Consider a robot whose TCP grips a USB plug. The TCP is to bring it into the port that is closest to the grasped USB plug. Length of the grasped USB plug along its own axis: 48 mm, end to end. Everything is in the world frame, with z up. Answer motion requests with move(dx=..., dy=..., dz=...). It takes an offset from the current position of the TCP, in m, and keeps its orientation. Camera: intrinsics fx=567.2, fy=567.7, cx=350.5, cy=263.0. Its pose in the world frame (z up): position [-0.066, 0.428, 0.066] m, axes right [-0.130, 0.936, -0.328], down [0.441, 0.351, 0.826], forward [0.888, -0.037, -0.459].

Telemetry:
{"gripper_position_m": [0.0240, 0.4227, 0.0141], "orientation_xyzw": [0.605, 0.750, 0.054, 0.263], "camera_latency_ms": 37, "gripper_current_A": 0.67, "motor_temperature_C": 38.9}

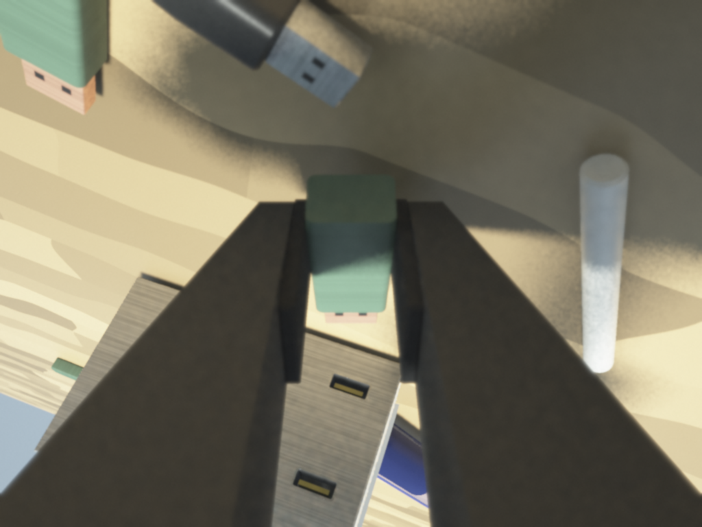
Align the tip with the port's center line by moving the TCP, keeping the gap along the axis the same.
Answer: move(dx=0.0000, dy=-0.0001, dz=0.0000)

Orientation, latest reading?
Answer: [0.605, 0.750, 0.054, 0.263]

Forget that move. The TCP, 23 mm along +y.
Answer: move(dx=0.0000, dy=0.0230, dz=0.0000)
